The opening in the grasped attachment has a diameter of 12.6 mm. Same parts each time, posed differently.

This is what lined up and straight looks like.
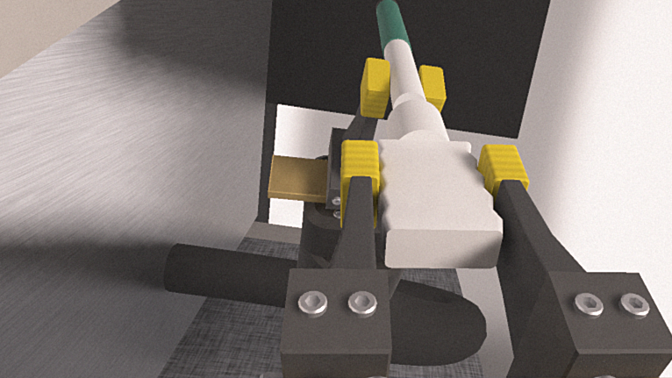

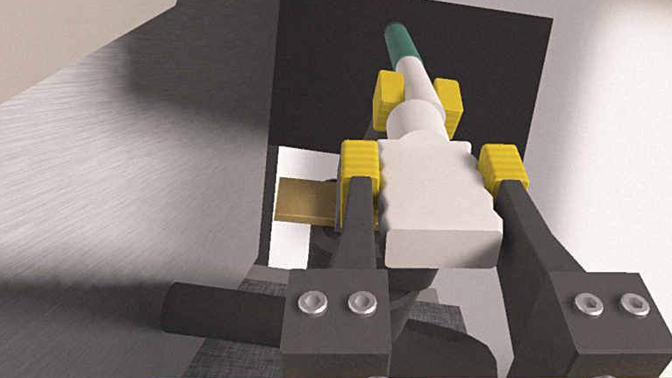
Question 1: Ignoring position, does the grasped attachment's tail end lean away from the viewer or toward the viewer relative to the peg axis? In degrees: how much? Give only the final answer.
Away, 4°
